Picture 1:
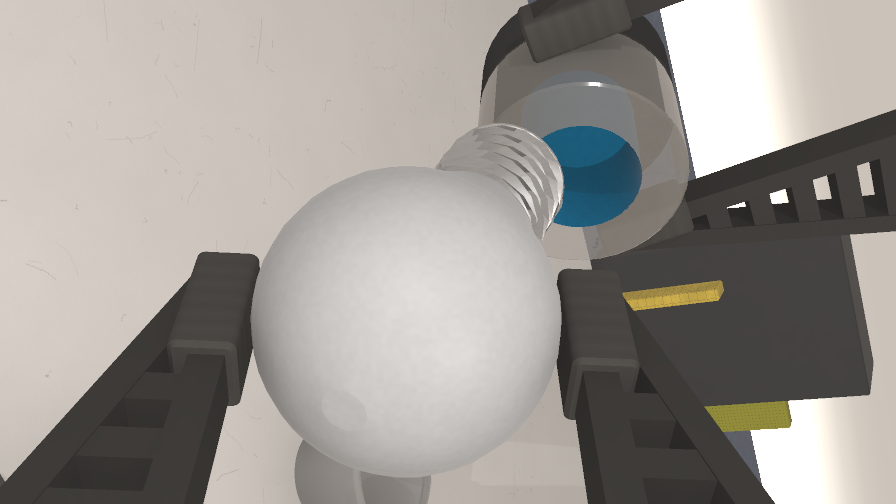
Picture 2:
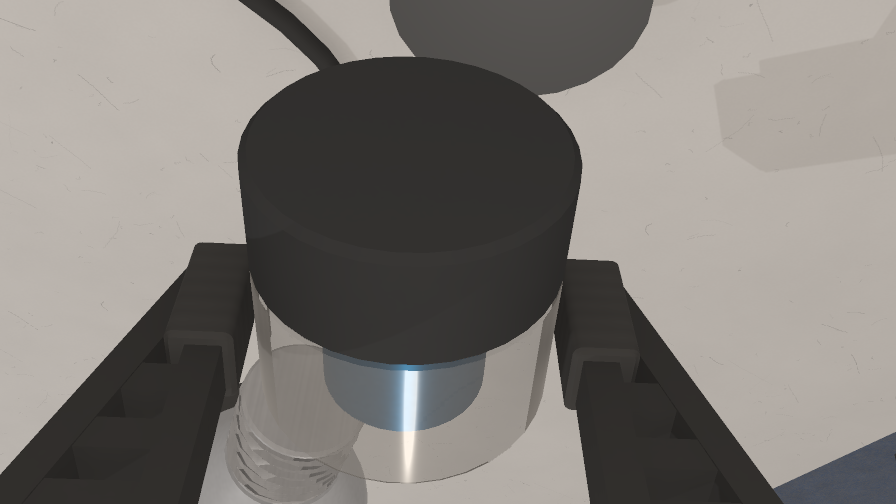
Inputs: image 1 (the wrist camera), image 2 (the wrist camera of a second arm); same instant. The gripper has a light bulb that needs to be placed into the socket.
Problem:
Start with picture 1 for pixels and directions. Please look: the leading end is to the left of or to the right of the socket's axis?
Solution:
left

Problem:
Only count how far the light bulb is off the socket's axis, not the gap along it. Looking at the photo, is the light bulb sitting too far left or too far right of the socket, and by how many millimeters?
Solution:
Too far left, 11 mm

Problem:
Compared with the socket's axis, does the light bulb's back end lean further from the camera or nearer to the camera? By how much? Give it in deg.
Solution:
10° nearer

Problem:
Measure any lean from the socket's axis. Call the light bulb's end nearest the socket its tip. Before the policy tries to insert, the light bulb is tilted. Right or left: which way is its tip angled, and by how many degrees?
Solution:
Right, 14 degrees

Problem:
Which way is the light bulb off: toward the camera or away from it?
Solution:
Toward the camera, 10 mm.

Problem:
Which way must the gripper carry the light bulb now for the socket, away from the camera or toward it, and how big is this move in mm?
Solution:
Away from the camera, 10 mm.
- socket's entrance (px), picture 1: (580, 178)
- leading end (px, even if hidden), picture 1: (505, 178)
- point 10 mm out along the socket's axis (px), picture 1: (582, 217)
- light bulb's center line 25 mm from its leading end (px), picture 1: (444, 267)
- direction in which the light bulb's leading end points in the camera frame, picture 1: [0.33, -0.46, 0.82]
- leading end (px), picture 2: (305, 397)
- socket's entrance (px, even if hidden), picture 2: (404, 367)
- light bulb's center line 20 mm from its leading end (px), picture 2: (281, 460)
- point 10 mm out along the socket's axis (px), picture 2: (402, 421)
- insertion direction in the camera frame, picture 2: [0.05, -0.74, -0.67]
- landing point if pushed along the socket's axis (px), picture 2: (299, 319)
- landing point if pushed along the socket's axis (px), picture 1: (508, 122)

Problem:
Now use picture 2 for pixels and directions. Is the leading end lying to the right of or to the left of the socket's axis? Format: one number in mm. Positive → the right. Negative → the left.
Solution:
-12

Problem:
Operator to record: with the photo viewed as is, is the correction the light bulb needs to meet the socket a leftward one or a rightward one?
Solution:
Rightward
